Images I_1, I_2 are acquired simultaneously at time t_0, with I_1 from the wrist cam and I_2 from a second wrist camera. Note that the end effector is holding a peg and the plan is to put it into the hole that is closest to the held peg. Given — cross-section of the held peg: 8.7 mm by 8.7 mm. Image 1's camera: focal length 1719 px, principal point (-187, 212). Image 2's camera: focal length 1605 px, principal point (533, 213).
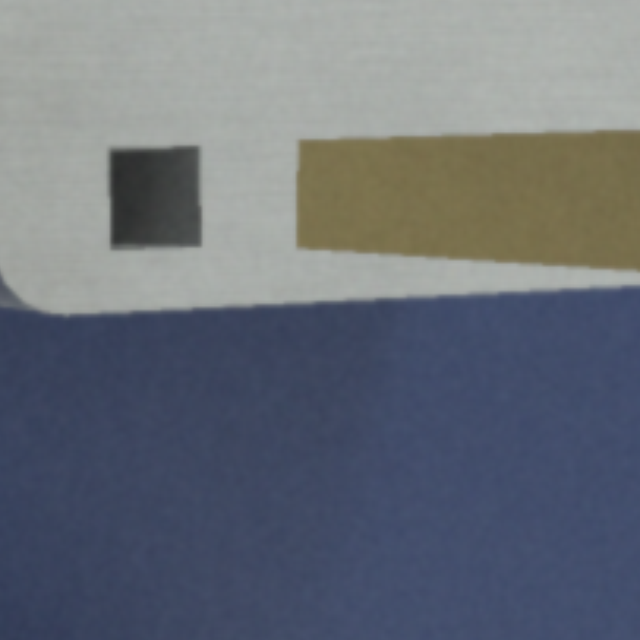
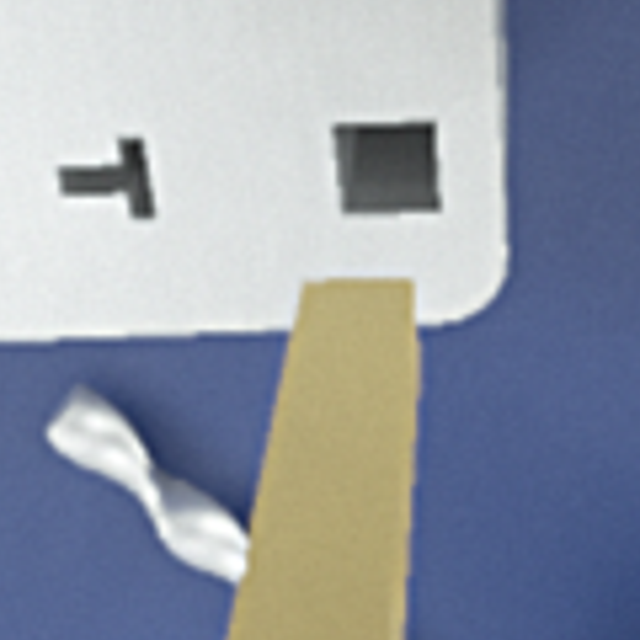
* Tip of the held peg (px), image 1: (342, 194)
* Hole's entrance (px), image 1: (155, 197)
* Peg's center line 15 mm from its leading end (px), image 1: (472, 196)
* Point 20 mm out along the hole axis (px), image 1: (268, 196)
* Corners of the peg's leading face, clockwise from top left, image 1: (297, 139), (387, 141), (385, 247), (296, 248)
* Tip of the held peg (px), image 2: (361, 326)
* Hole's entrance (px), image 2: (387, 169)
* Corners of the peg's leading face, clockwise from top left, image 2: (302, 279), (414, 276), (418, 372), (309, 375)
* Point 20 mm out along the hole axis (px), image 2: (371, 275)
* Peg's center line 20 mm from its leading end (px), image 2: (342, 472)
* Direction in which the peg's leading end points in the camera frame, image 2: [-0.03, -0.42, 0.90]
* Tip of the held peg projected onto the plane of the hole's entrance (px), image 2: (386, 161)
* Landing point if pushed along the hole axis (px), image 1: (163, 197)
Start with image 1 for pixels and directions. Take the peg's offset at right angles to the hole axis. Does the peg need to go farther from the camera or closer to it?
Closer to the camera, by 0.8 mm.
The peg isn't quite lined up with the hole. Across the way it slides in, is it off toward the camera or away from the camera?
away
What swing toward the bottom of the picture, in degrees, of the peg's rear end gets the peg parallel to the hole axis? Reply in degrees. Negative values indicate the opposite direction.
-1
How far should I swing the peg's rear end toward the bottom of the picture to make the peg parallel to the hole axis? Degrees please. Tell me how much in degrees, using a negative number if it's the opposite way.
-1
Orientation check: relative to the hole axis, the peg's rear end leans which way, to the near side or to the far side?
Far side
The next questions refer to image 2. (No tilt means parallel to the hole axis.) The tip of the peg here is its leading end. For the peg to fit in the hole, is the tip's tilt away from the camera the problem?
Yes
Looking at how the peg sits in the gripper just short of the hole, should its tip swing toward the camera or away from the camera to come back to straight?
Its tip should swing 3° toward the camera.
